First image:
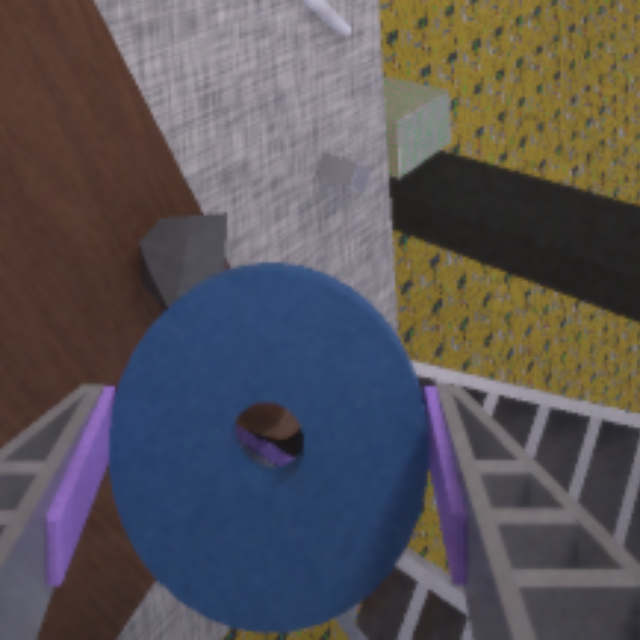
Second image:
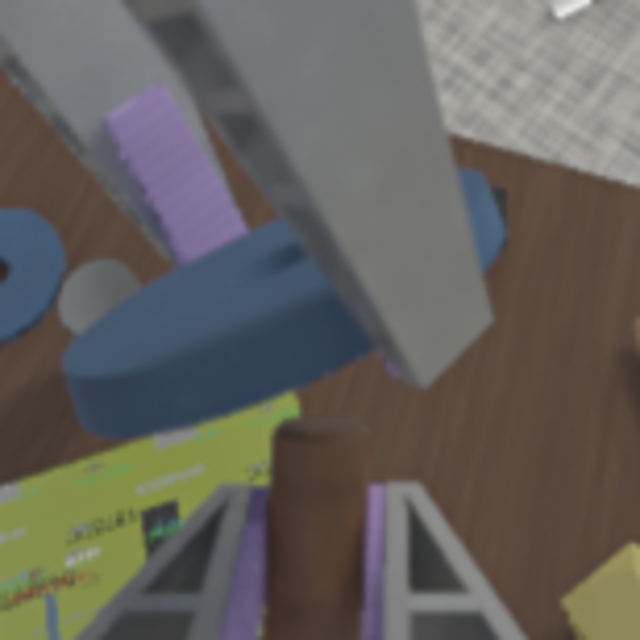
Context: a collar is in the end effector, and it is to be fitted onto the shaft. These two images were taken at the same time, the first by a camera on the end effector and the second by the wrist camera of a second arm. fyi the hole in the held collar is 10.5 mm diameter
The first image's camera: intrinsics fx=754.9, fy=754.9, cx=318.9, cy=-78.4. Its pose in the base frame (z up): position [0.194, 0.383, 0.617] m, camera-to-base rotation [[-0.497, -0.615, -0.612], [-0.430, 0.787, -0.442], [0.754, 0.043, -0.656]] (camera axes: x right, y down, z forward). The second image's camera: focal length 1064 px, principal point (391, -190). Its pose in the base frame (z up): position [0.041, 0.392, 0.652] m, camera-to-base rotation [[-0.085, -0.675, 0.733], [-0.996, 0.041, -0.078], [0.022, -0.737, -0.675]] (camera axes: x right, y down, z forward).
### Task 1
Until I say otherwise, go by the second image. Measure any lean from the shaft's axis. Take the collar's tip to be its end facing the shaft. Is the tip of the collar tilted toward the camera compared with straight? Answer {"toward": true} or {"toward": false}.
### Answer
{"toward": false}
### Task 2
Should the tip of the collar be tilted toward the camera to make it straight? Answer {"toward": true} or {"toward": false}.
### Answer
{"toward": true}
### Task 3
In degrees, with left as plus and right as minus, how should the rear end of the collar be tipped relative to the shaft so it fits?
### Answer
-22°
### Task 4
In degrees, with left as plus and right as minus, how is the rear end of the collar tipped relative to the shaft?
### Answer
+22°
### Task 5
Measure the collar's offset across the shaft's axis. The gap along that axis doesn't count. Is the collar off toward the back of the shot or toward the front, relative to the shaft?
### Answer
Toward the front
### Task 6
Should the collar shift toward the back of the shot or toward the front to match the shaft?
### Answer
Toward the back
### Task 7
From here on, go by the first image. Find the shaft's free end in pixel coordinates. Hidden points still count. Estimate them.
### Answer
(257, 394)
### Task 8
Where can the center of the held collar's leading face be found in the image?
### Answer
(271, 426)
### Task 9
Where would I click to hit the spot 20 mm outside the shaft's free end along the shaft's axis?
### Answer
(242, 384)
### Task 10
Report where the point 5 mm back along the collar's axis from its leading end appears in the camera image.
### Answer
(266, 442)
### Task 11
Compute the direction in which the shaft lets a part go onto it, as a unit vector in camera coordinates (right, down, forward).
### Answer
[0.04, 0.58, 0.81]
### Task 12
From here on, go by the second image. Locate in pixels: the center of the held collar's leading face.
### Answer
(299, 312)
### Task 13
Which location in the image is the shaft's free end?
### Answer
(321, 422)
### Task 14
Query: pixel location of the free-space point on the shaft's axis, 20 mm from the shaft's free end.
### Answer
(328, 211)
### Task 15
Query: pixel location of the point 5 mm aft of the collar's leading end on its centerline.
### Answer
(282, 263)
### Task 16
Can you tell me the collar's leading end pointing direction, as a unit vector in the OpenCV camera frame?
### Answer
[0.36, 0.92, -0.14]
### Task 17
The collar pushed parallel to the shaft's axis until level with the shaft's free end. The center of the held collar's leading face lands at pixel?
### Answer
(294, 434)
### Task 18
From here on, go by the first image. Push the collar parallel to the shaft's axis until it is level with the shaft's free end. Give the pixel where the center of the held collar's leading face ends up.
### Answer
(277, 428)
